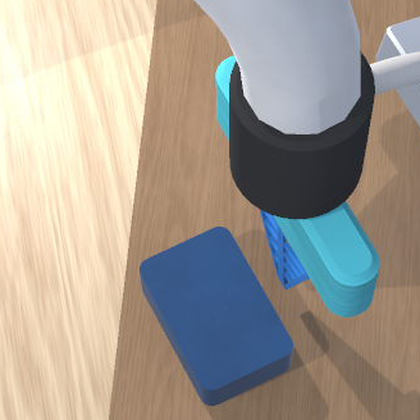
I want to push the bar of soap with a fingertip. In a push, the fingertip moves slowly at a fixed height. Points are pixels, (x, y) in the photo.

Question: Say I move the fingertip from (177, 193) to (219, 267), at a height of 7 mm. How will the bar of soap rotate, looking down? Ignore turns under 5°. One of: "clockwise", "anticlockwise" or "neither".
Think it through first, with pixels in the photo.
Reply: In the photo, it goes mostly down.
The center of mass is at (215, 315).
The push's line passes right of the center of mass.
Pushing down, right of the center of mass, turns it clockwise.
Answer: clockwise
